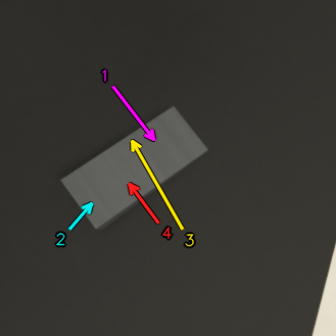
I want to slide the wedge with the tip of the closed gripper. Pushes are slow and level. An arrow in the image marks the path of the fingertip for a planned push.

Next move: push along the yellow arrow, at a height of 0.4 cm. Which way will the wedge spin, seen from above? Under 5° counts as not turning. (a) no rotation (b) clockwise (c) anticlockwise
c
